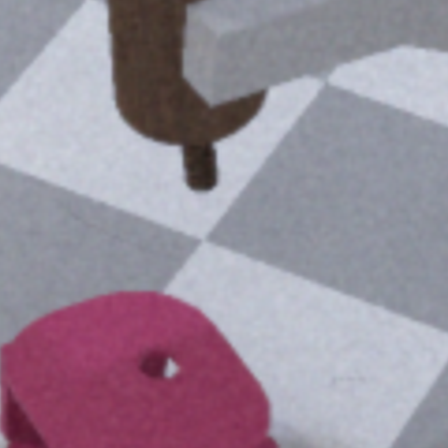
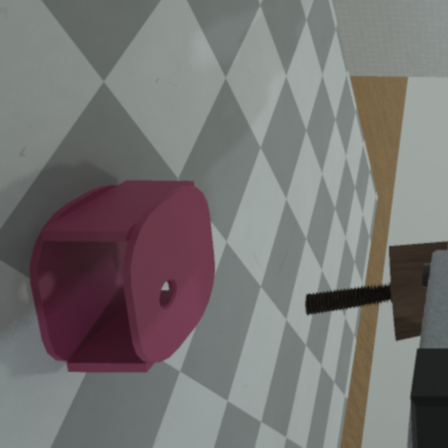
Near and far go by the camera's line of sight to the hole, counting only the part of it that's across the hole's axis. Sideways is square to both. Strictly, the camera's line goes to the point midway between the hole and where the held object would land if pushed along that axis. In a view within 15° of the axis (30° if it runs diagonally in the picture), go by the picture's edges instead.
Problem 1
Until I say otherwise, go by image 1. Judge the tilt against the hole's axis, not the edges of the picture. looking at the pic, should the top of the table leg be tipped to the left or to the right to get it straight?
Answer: right
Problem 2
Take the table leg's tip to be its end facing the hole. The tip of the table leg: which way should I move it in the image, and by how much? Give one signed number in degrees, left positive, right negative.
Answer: 7°
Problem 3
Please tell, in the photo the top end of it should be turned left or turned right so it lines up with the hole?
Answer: right
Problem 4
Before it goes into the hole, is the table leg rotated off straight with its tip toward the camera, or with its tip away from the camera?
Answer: It's rotated with its tip away from the camera.
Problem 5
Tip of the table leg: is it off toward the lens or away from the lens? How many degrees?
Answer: Away from the lens, 8°
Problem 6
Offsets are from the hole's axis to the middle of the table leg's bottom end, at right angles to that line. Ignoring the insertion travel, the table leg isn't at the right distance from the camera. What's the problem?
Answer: It's too far from the camera.
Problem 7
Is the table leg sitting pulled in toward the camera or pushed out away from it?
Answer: Pushed out away from the camera, 1.9 mm.
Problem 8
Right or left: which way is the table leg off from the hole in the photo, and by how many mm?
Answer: Right, 6.0 mm
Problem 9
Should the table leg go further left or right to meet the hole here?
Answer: left
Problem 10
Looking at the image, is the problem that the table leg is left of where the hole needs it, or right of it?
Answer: It's right of it.
